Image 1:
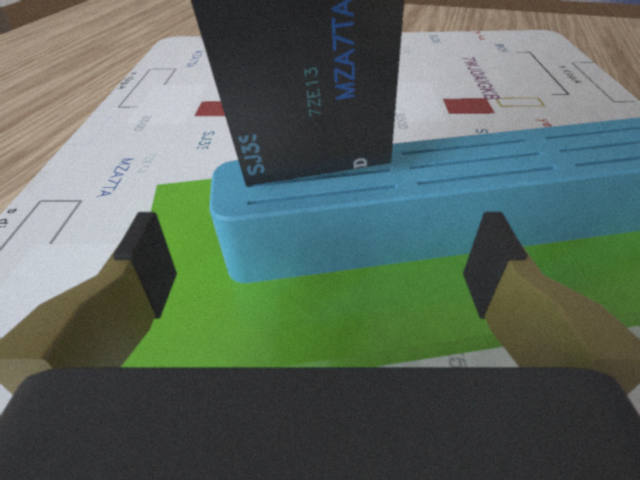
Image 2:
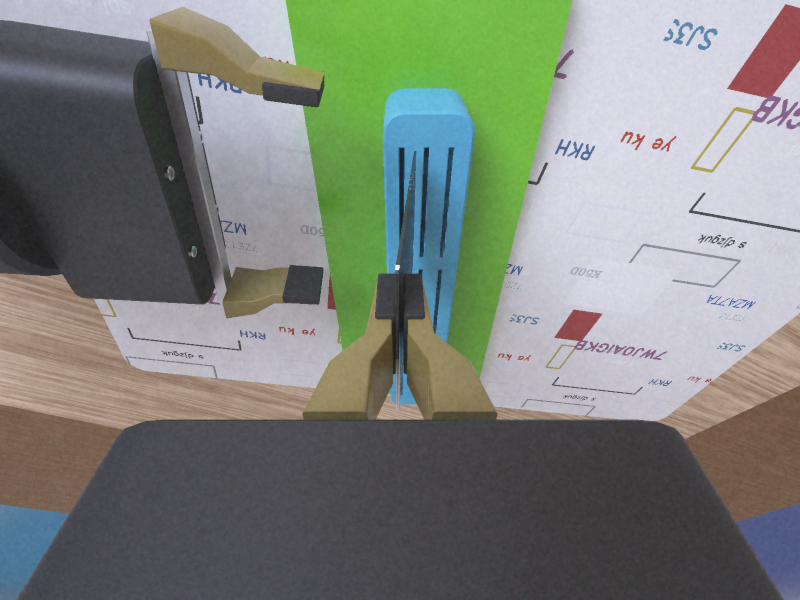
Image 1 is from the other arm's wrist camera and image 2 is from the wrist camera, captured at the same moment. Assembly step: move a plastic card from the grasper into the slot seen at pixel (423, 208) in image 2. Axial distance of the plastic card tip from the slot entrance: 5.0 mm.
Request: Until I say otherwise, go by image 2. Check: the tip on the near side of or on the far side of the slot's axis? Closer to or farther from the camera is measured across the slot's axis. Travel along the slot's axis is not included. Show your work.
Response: Image 2: tip at (413, 212), slot at (423, 208)
Image 1: tip at (319, 174), slot at (319, 177)
Let g be the gap along the axis, d the offset away from image 2's camera, and s the offset to the right in image 2
s ≈ -4.9 mm
In image 2 it looks 1.2 mm out along the axis: 0.48 g + 0.88 d + 0.03 s = 1.2
In image 1 it looks 1.1 mm out along the axis: 0.81 g + 0.13 d + 0.57 s = 1.1
Solving: g = 5.0 mm, d = -1.2 mm
=> Near side

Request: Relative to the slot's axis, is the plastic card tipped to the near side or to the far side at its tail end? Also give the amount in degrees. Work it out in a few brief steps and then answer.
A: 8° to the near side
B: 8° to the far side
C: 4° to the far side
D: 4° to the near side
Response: Tip at (413, 212)
50 mm back along its center line: (406, 276)
If it were straight, that would be at (417, 283)
The difference has a component of 7.7 px to the near side
At about 2.22 px/mm, that's 7.7 / 2.22 = 3.5 mm
Its tail end leans asin(3.5 / 50) = 4° that way, so its tip points to the far side
=> D
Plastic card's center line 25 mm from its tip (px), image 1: (312, 114)
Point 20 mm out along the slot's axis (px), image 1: (317, 130)
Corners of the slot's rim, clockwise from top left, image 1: (248, 183), (387, 168), (388, 171), (248, 186)
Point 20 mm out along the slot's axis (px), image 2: (426, 231)
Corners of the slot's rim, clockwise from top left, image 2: (424, 149), (429, 149), (423, 256), (419, 256)
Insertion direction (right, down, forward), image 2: [0.00, -0.67, 0.74]
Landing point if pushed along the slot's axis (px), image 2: (413, 207)
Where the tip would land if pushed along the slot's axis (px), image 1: (319, 185)

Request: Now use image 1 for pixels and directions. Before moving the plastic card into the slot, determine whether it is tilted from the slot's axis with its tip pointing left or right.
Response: Right

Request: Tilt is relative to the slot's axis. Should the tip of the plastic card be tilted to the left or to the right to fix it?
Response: The tip should be tilted to the left.
